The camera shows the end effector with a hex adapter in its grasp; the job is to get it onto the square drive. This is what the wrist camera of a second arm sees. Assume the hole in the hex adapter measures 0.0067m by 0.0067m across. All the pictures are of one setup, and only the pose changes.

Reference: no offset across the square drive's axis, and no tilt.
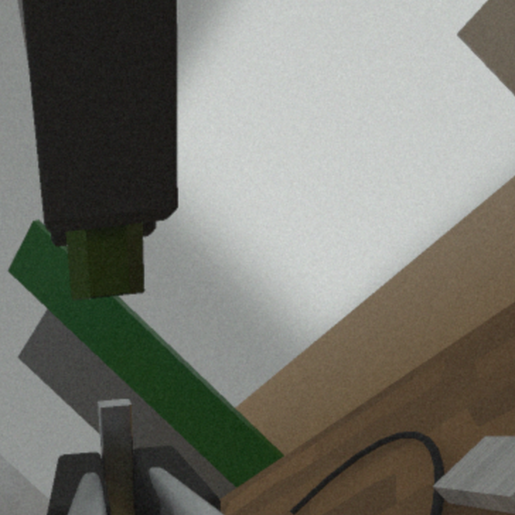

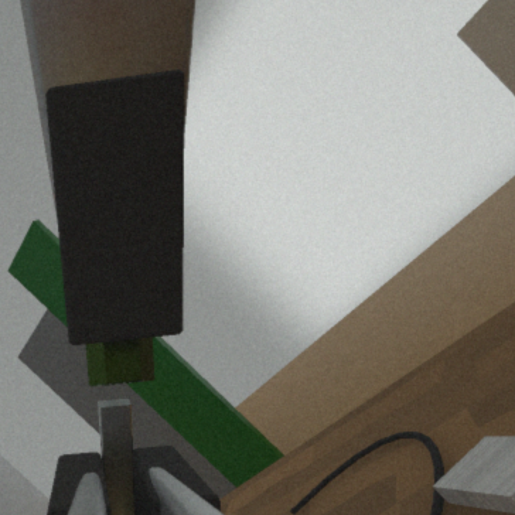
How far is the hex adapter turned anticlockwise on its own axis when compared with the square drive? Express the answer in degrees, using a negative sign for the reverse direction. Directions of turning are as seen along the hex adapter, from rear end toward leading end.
0.0
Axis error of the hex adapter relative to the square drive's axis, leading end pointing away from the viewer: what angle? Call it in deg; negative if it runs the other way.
-10.1
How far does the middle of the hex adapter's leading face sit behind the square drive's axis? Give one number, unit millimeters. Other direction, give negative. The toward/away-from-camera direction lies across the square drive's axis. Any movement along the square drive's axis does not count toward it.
4.1
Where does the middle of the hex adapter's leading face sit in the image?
(121, 383)
